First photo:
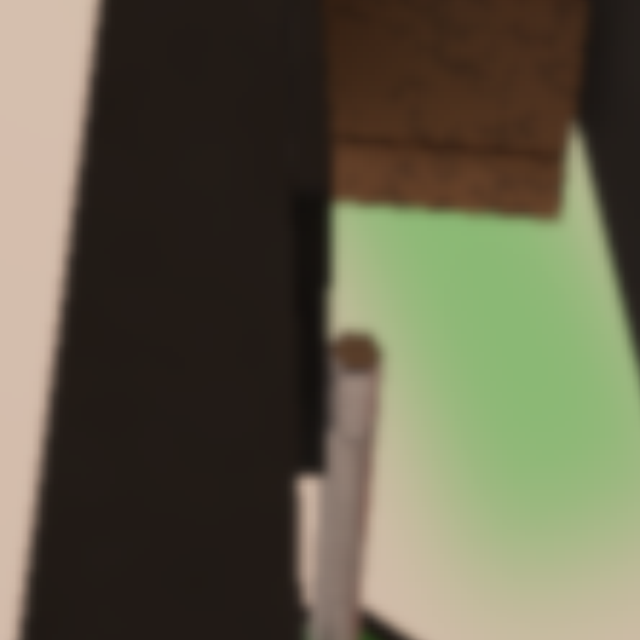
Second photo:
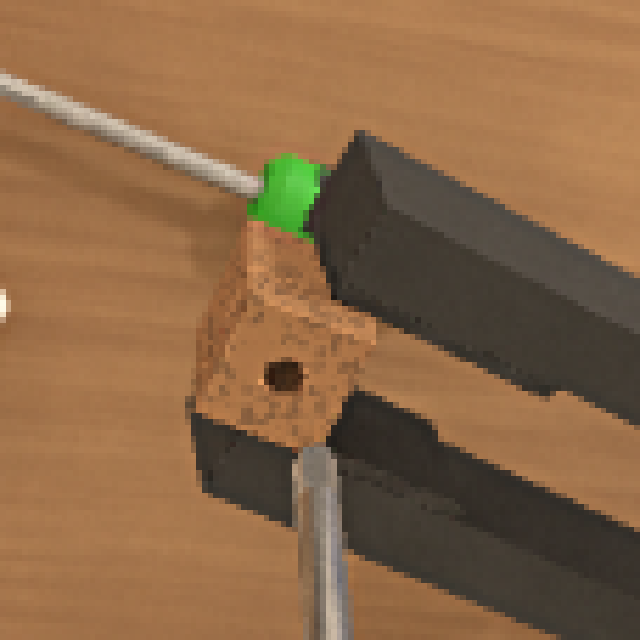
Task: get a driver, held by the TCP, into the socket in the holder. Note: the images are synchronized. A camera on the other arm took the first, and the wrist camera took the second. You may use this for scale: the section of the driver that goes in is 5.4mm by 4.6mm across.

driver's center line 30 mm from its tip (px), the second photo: (325, 605)
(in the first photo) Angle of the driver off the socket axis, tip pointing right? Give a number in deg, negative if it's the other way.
2
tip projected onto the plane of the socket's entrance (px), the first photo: (362, 122)
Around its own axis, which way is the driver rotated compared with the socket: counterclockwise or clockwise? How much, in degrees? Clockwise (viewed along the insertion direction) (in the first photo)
Hard to tell from this view: somewhere between 19 deg clockwise and 9 deg counterclockwise. I'd look again from closer, or from another side.
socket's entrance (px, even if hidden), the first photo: (438, 127)
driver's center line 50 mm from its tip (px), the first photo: (333, 637)
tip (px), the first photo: (355, 350)
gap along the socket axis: 29.7 mm
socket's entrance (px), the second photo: (284, 379)
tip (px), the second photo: (314, 461)
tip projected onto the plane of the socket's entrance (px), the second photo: (305, 341)
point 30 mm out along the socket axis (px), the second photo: (291, 503)
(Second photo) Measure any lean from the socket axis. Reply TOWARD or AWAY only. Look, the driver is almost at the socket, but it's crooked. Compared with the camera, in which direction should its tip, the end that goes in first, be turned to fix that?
TOWARD
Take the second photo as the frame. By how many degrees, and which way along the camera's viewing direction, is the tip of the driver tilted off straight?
2° away from the camera
